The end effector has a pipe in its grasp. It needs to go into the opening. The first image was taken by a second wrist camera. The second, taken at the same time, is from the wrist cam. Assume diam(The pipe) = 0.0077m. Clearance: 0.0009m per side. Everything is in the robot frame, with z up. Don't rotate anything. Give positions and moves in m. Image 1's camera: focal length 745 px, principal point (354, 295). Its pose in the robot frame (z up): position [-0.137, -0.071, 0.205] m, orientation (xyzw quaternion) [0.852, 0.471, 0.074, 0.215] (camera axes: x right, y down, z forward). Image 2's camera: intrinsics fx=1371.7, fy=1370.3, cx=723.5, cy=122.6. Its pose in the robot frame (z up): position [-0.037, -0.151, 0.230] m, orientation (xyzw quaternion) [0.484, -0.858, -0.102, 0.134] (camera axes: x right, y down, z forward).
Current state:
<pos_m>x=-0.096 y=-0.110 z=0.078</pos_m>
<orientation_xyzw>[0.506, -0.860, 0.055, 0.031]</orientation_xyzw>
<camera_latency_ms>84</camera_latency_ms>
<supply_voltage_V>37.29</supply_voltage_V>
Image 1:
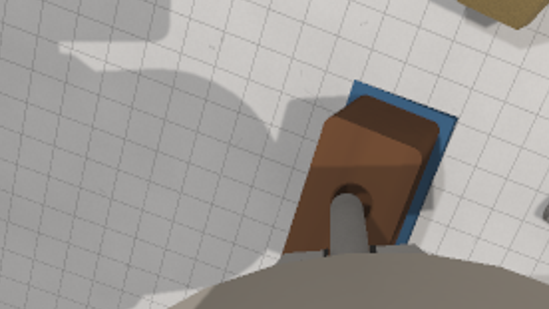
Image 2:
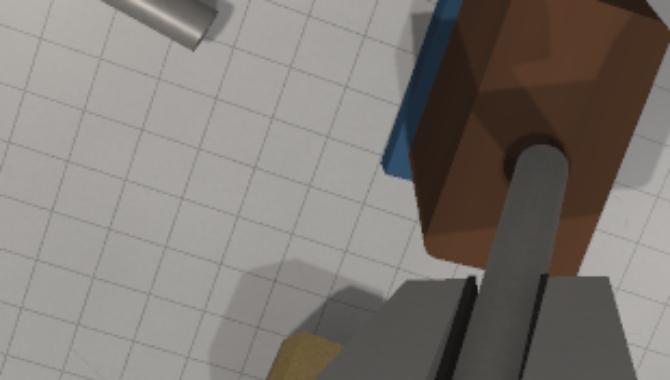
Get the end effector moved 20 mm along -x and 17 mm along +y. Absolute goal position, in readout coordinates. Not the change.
x=-0.116 y=-0.093 z=0.078

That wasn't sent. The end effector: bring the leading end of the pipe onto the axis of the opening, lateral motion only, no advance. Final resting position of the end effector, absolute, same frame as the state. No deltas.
x=-0.096 y=-0.109 z=0.078
